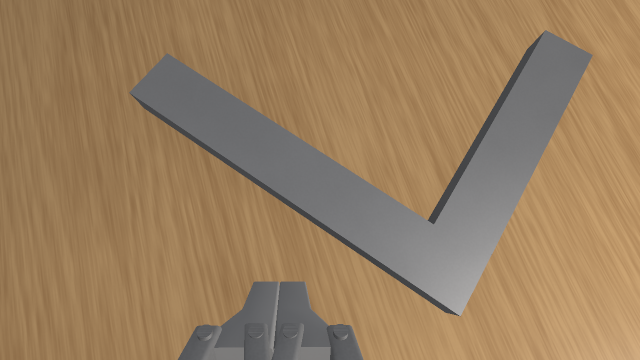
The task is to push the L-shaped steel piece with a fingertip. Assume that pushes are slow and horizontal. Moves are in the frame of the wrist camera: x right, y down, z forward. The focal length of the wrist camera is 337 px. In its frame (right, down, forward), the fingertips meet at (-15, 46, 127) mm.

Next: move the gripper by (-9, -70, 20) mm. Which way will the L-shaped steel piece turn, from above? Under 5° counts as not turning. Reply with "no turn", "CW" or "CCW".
CW

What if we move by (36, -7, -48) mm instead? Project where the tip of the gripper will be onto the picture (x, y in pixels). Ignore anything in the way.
(413, 345)
